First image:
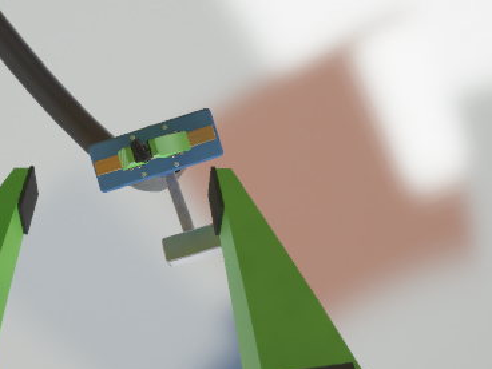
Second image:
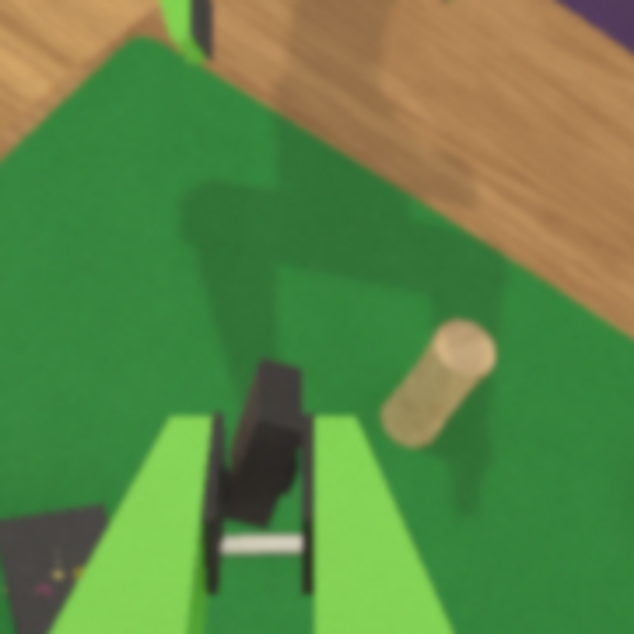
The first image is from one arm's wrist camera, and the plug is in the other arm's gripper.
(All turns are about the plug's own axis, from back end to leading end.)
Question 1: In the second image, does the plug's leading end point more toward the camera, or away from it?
Away
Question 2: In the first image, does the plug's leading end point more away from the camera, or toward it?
Toward
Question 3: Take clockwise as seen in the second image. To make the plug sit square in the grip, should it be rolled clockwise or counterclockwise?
Counterclockwise
